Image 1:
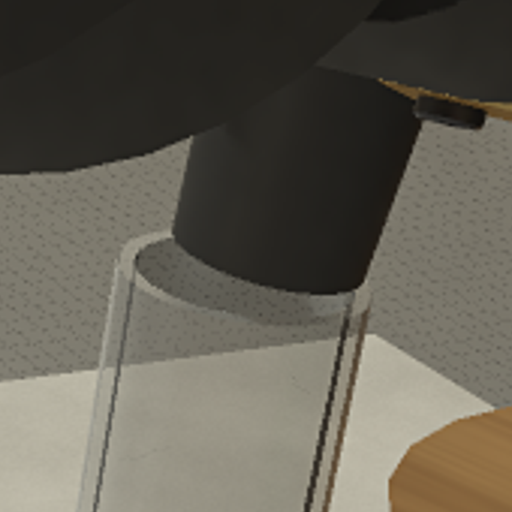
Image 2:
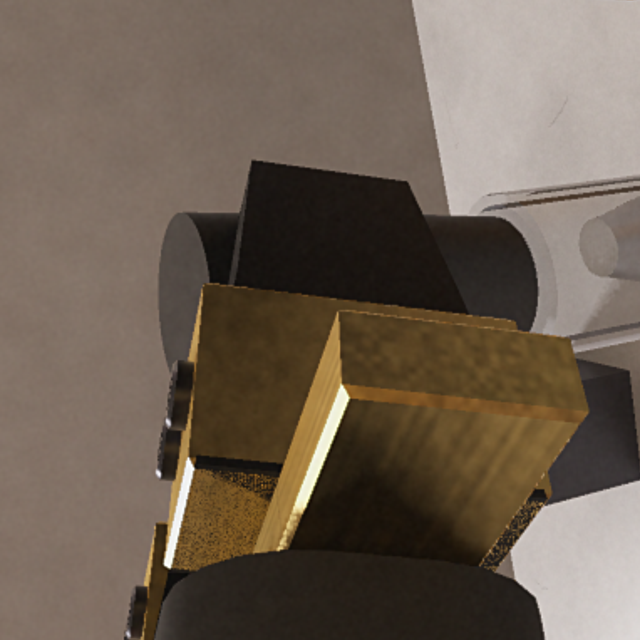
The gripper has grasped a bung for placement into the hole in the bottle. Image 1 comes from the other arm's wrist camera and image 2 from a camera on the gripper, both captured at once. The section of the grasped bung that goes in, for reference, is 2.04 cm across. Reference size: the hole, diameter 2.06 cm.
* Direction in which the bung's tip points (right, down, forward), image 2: [0.92, 0.00, 0.39]
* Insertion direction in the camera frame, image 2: [0.93, -0.09, 0.36]
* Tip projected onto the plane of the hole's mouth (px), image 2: [518, 279]
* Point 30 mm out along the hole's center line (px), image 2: [308, 309]
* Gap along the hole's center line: 3.6 mm
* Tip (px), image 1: [268, 253]
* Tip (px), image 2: [496, 283]
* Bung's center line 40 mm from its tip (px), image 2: [218, 301]
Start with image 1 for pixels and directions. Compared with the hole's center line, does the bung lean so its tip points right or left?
Left
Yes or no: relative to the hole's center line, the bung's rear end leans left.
No
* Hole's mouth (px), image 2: [504, 277]
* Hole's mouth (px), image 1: [244, 275]
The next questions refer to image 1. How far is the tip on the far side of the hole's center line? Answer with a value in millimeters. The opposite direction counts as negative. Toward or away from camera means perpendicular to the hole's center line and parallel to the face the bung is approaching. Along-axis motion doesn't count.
-2.9
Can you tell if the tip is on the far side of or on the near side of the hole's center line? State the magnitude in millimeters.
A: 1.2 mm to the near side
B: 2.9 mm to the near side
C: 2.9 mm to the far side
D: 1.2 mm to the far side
B
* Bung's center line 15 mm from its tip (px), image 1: [313, 99]
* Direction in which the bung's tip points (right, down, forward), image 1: [-0.20, 0.87, 0.45]
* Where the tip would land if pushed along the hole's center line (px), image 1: [261, 289]
